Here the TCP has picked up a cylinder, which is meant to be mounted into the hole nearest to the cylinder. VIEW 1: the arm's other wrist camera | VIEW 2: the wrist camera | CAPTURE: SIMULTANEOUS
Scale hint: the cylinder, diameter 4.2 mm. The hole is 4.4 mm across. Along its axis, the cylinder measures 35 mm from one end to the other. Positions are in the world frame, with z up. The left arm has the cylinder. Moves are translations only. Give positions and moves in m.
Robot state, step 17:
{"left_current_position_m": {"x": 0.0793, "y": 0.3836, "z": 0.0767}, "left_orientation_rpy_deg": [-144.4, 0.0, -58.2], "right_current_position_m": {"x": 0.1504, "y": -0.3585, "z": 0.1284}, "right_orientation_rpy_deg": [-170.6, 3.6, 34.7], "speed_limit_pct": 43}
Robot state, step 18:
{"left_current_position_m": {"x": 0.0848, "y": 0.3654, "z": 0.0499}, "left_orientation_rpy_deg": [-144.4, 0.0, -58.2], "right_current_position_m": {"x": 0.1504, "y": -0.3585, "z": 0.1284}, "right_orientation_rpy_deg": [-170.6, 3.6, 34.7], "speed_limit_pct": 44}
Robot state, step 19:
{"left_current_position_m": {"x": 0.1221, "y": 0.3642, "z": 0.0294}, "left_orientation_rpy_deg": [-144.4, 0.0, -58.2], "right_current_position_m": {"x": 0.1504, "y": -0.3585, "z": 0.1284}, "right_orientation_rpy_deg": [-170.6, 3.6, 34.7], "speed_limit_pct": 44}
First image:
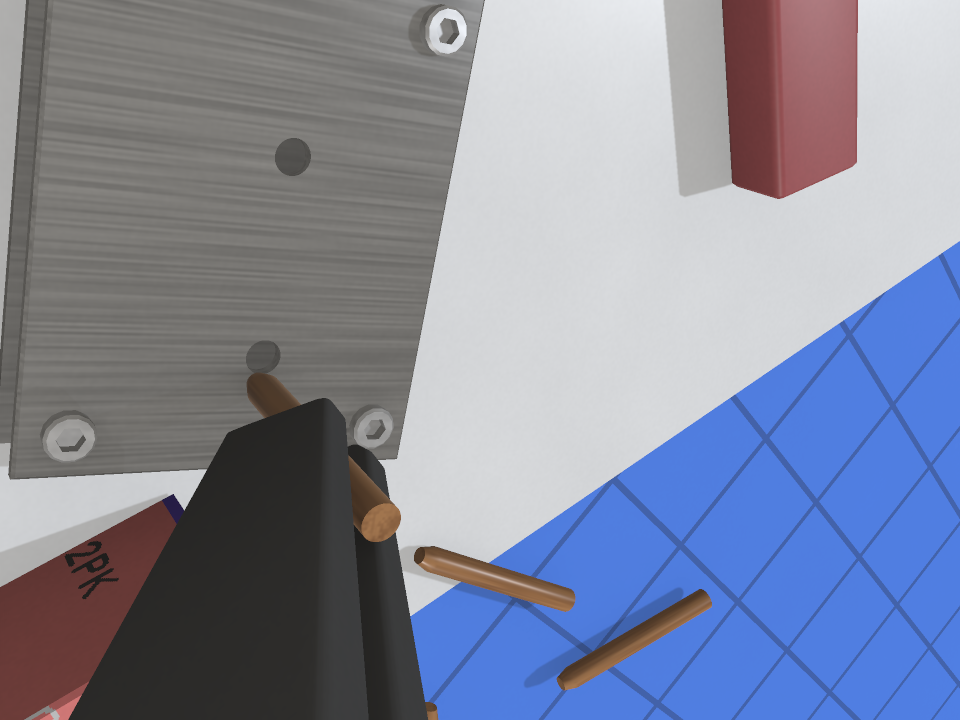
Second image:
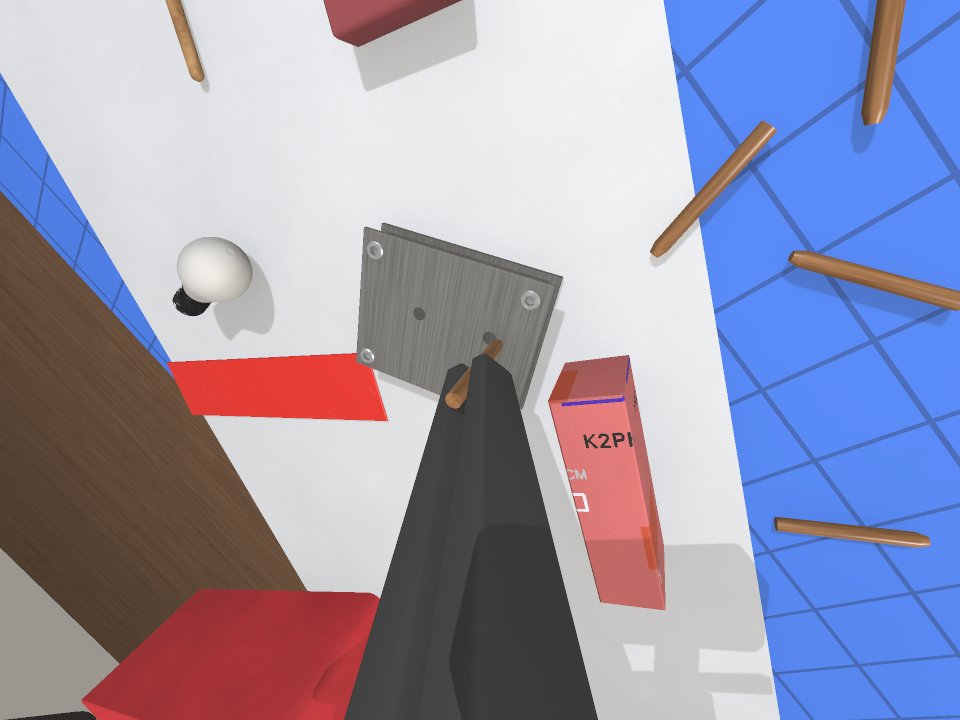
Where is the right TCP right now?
{"x": 0.1504, "y": -0.3585, "z": 0.1284}
